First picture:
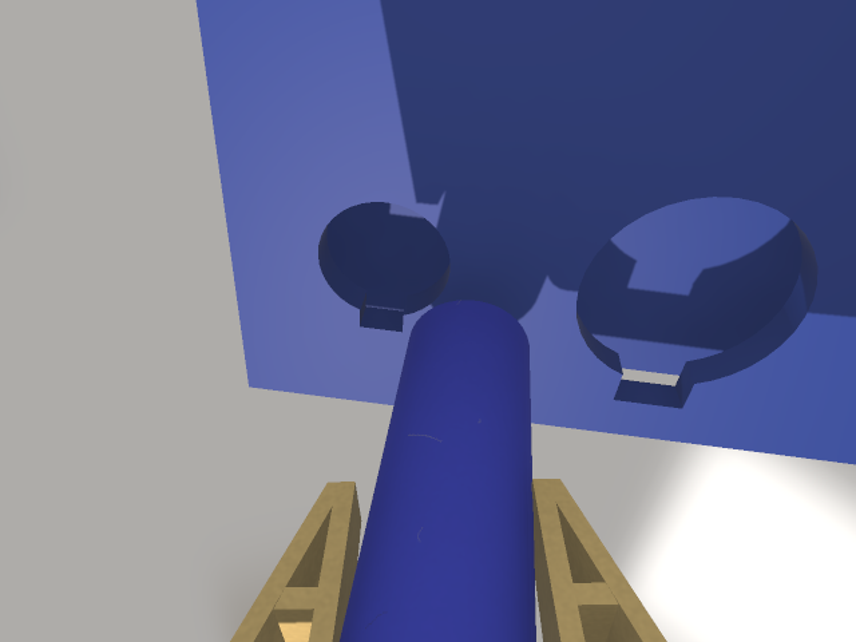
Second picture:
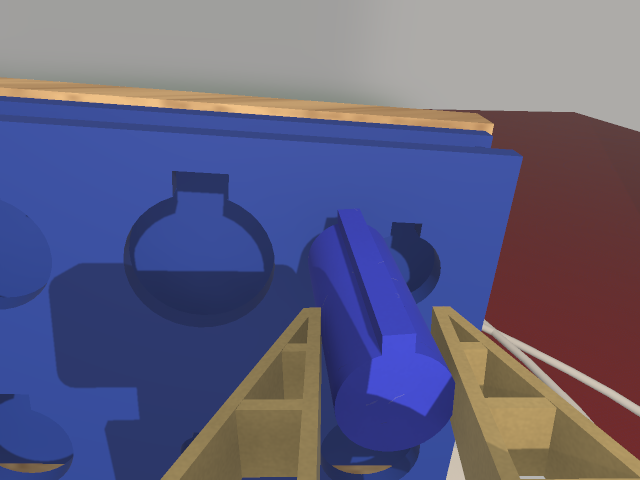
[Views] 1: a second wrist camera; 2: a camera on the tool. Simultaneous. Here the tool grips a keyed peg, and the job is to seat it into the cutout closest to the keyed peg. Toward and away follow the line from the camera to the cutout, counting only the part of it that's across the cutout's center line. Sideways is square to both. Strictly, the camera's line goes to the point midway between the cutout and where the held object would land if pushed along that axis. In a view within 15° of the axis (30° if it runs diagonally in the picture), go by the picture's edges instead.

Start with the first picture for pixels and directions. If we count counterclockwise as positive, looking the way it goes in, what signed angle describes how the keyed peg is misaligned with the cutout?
6°
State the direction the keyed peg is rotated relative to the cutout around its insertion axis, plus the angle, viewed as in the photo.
counterclockwise, 6°
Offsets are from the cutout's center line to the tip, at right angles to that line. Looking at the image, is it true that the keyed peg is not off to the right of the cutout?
No
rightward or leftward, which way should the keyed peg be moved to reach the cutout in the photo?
leftward
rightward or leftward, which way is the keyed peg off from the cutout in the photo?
rightward
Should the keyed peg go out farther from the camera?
No
